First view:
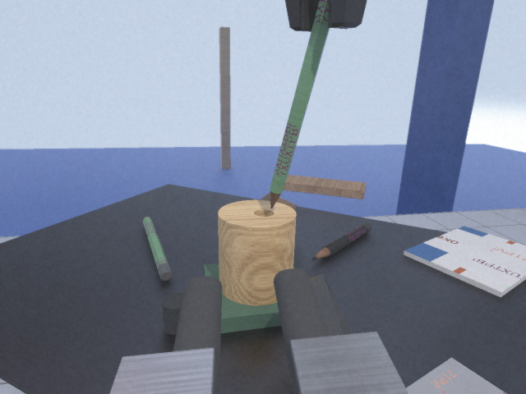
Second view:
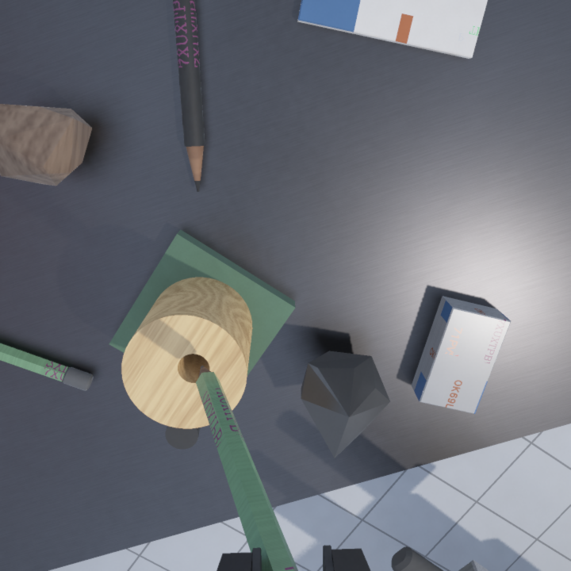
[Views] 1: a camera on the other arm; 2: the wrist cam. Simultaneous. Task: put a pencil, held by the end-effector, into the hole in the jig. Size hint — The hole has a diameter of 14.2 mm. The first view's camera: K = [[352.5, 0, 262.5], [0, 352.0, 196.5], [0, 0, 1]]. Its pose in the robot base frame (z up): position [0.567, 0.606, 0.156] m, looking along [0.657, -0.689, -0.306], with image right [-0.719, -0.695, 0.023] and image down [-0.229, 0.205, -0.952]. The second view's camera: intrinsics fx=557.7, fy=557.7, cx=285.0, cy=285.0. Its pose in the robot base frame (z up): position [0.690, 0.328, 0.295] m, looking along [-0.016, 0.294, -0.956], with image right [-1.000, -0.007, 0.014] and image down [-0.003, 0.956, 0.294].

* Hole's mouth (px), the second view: [193, 368]
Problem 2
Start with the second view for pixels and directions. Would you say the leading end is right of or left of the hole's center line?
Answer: Right
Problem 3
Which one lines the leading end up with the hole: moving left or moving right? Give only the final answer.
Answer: Left
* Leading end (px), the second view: [202, 366]
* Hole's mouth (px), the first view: [263, 213]
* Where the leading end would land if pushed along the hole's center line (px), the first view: [271, 213]
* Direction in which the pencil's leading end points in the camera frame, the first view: [-0.22, 0.85, 0.48]
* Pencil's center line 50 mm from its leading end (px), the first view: [289, 142]
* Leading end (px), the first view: [271, 208]
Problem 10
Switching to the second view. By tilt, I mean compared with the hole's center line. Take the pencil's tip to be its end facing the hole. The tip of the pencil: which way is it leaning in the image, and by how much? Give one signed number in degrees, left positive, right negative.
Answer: 16°
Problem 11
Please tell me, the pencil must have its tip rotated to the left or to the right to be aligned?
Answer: To the right.
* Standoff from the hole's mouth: 4.1 mm
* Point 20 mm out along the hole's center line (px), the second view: [186, 390]
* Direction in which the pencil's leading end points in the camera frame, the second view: [-0.29, -0.29, 0.91]
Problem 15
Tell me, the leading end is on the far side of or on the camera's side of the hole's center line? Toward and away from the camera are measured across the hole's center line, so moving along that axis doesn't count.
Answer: Camera's side
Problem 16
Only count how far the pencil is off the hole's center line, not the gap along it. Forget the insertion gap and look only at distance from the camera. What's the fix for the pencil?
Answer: Move it away from the camera.
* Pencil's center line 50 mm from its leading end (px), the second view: [224, 426]
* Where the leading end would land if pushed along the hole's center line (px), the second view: [203, 362]
